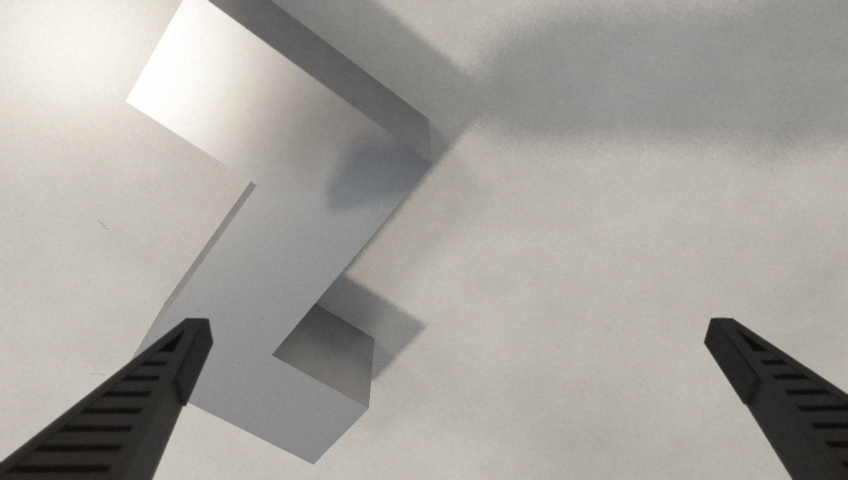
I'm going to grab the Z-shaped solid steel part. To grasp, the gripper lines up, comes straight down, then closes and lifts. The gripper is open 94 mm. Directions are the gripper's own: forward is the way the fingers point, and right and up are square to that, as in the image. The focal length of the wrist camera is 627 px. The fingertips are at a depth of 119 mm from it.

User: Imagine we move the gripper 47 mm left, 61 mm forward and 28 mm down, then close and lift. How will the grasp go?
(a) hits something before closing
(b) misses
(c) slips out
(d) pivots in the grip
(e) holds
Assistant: d

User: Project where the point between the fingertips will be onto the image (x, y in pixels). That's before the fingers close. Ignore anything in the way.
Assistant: (284, 277)

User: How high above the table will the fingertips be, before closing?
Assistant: 11 mm

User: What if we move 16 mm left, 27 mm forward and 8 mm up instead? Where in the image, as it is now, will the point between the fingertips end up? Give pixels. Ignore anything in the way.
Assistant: (380, 226)

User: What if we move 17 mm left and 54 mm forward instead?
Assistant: (384, 204)

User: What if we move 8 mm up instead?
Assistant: (463, 296)
